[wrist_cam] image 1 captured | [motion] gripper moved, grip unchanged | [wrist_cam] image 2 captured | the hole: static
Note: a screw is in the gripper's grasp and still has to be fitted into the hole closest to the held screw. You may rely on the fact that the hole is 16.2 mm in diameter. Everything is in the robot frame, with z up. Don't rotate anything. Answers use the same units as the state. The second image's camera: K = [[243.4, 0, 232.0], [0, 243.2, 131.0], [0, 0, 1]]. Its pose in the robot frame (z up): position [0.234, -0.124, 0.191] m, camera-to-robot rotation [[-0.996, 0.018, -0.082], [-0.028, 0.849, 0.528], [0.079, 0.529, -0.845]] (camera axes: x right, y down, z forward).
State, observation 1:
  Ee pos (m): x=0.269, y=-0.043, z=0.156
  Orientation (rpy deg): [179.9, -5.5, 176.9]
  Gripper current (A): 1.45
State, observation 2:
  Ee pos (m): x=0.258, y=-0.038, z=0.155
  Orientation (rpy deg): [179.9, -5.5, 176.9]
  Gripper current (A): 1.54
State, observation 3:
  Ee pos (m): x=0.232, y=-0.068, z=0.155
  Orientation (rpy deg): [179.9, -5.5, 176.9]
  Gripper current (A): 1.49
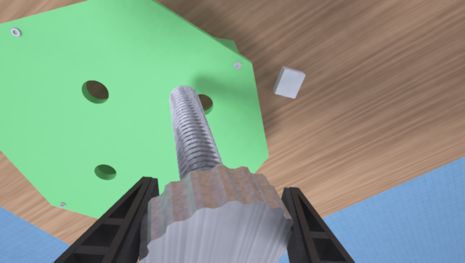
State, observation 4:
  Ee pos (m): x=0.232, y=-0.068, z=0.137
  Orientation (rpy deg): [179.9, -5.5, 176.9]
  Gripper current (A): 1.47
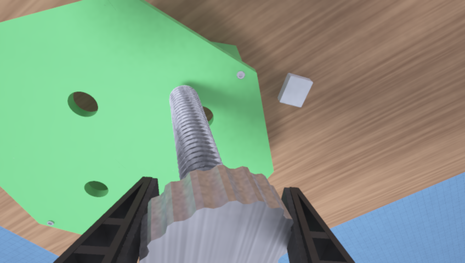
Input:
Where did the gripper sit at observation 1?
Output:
x=0.269, y=-0.043, z=0.156
